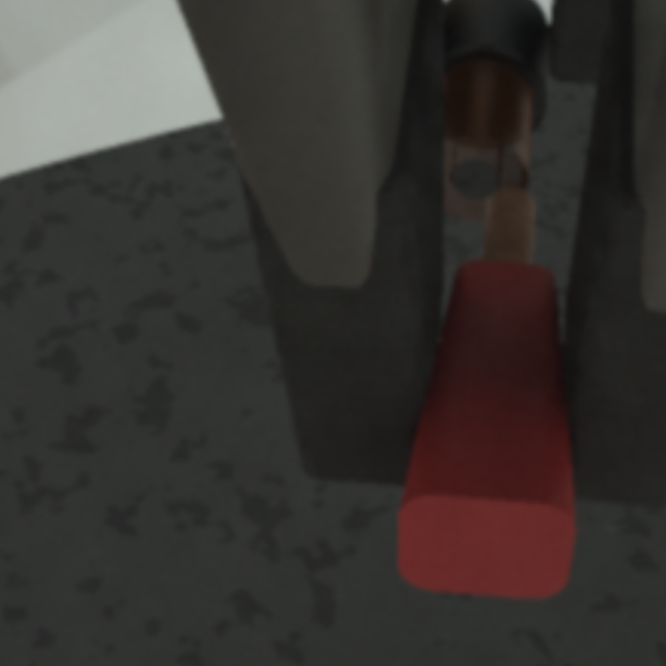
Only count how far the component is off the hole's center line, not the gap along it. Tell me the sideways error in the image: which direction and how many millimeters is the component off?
Right, 3.4 mm
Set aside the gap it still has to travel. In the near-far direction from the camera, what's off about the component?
It's too far from the camera.
